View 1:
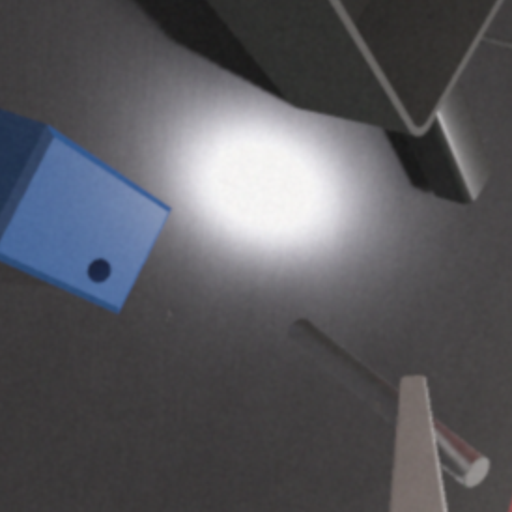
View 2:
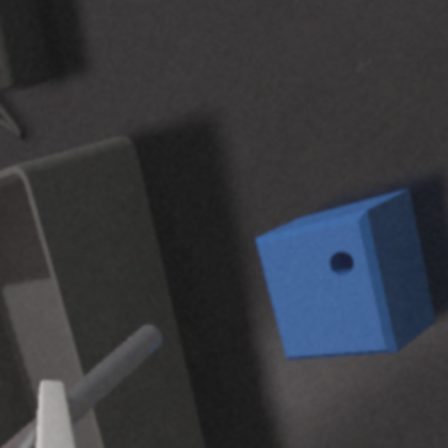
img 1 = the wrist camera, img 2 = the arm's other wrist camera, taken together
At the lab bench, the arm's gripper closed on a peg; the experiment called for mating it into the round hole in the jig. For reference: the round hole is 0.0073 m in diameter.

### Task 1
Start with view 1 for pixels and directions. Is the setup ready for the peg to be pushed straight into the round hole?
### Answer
Not yet. Swing the peg's rear end 9° toward the top of the picture and 7° to the far side, pivoting on its tip. Shift the peg 9 mm toward the bottom of the picture and 5 mm to the near side. Then slide it straight in.
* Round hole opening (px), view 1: (99, 270)
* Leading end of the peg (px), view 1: (299, 329)
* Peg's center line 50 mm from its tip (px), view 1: (437, 441)
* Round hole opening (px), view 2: (341, 263)
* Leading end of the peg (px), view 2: (151, 336)
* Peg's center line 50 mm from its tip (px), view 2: (30, 443)
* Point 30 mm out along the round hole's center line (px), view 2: (286, 295)
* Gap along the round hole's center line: 73 mm
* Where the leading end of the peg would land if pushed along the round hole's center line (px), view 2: (307, 253)
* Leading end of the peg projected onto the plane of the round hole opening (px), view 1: (128, 248)
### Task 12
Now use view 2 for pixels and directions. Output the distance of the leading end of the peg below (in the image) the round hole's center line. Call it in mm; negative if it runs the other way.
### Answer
-7
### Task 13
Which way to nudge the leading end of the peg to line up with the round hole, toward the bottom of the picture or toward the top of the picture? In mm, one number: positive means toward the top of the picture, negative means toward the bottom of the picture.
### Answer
-7
